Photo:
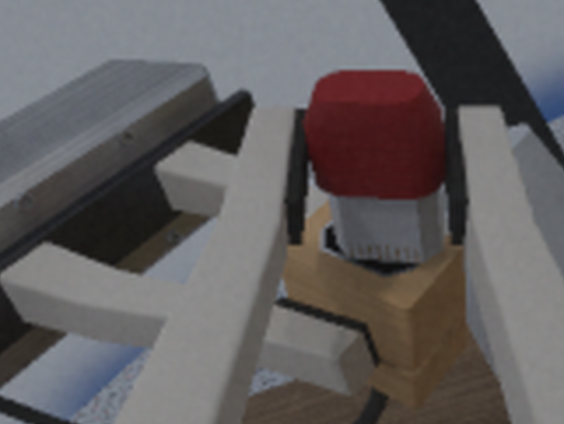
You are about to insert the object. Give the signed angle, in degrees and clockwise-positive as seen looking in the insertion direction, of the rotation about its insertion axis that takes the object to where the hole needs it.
+23°

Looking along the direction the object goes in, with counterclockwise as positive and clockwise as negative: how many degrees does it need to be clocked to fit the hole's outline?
-23°

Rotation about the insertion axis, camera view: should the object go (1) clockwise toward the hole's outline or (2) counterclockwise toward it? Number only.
1

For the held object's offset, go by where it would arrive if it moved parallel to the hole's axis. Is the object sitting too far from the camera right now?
No

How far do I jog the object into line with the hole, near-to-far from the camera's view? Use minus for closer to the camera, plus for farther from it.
+3.0 mm

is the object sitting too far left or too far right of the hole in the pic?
too far right

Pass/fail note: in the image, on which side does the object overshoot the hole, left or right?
Right
